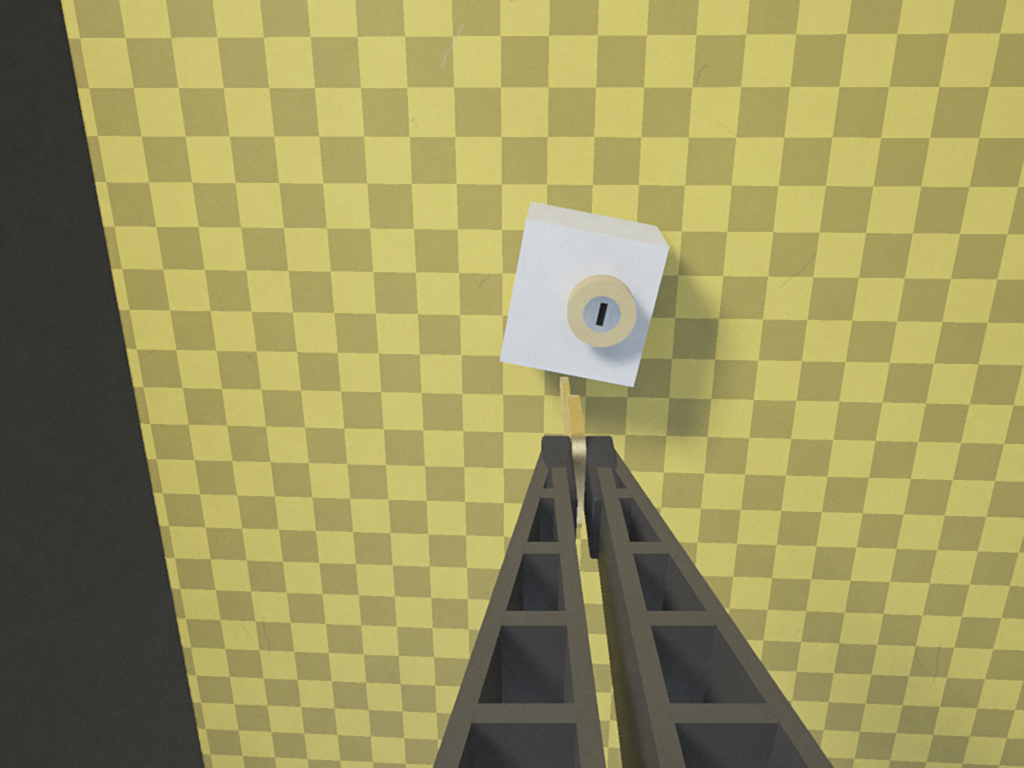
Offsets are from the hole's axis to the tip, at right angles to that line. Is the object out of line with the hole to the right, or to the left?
left
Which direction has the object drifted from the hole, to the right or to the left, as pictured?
It has drifted to the left.
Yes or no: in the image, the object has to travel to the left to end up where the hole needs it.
No
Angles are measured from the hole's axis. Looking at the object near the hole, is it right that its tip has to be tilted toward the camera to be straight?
No
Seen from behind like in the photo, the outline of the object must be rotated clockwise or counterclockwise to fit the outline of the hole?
clockwise
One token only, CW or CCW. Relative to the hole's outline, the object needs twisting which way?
CW
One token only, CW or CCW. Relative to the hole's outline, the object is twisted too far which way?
CCW
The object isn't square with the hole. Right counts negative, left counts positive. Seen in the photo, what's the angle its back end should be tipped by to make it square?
3°
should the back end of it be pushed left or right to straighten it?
left
